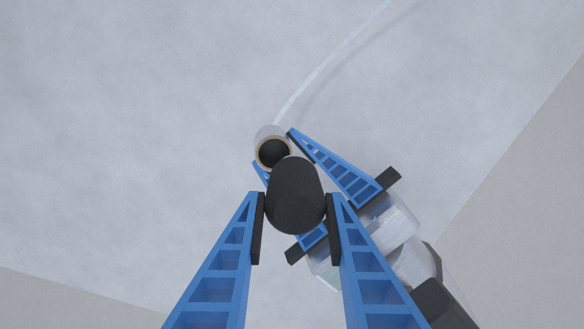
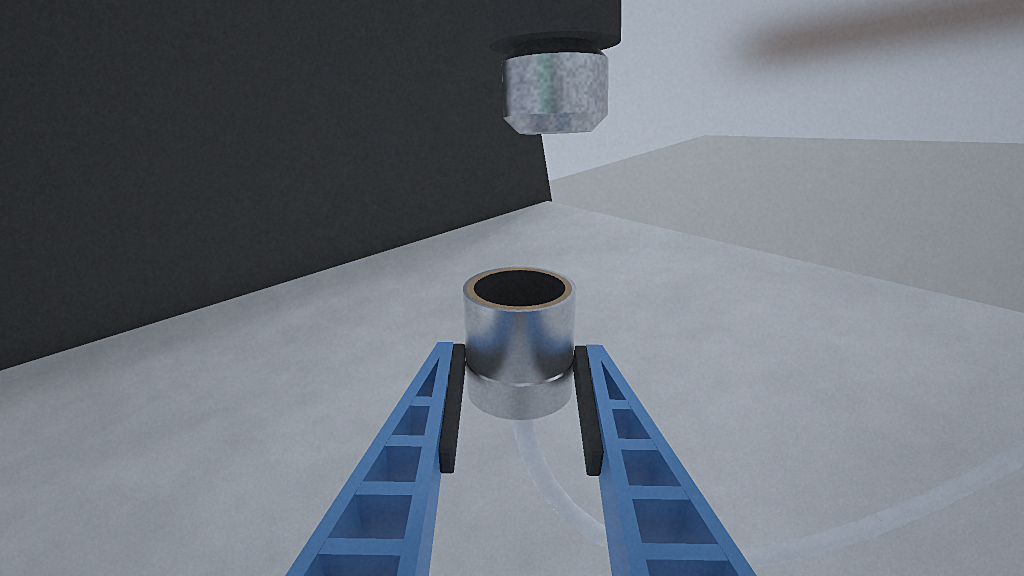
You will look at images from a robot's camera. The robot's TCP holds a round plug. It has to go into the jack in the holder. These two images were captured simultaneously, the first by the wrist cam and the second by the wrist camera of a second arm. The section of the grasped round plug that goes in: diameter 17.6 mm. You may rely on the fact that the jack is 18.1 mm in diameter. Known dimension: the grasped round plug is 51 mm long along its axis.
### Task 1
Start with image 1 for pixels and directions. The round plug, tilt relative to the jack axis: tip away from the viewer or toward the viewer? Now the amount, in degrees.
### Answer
9° away
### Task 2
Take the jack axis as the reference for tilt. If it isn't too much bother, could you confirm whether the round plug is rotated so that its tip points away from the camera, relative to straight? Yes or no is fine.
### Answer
Yes
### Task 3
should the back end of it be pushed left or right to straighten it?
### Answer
right
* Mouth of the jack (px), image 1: (274, 153)
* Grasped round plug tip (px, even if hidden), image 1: (293, 171)
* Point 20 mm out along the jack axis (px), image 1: (277, 166)
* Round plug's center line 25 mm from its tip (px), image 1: (294, 188)
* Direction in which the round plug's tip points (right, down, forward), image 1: [0.00, -0.24, 0.97]
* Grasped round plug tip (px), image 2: (555, 132)
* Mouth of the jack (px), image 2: (519, 287)
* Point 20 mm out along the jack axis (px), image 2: (519, 186)
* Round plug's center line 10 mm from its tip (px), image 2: (554, 70)
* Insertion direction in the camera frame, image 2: [0.01, 0.92, 0.38]
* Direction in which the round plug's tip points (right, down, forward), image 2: [0.03, 0.98, 0.22]
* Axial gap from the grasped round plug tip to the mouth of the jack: 30 mm
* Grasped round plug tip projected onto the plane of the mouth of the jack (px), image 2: (551, 294)
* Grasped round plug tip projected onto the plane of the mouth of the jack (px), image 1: (286, 151)
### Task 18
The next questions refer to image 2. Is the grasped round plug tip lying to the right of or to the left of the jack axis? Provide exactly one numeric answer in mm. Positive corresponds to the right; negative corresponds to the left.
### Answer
6
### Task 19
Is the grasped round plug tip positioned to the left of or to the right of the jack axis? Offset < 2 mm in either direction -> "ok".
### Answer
Right
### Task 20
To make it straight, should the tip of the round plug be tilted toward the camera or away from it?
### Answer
The tip should be tilted 10° away from the camera.
